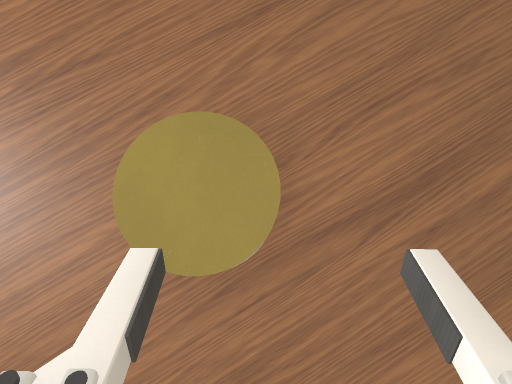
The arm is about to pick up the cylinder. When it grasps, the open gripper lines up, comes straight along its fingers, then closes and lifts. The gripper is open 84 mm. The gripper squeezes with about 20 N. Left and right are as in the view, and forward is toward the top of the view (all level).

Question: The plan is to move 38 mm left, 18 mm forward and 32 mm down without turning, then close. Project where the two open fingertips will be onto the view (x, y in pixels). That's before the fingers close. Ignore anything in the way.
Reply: [100, 219] and [286, 220]

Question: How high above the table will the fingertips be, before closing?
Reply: 38 mm

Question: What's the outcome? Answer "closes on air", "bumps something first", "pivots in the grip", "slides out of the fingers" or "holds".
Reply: holds

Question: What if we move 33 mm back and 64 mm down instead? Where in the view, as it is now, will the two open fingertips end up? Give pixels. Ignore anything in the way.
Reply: [193, 324] and [355, 325]

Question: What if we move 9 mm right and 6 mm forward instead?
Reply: [189, 244] and [425, 245]
